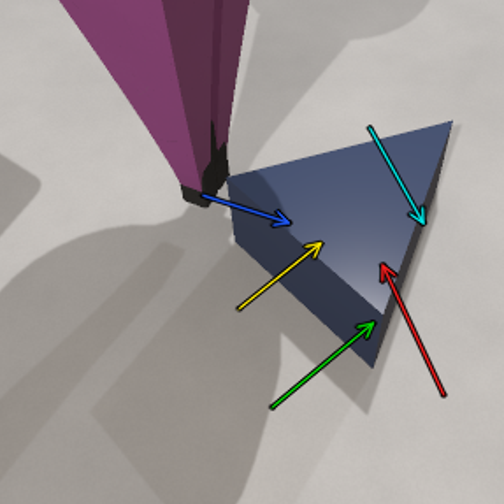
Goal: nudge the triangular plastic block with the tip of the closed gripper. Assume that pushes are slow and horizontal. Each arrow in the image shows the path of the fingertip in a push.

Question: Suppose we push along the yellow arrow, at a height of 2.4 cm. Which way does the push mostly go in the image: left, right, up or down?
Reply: right

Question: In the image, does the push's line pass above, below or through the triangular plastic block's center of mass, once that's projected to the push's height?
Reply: Through it

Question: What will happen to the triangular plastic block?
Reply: It slides along with almost no turn.
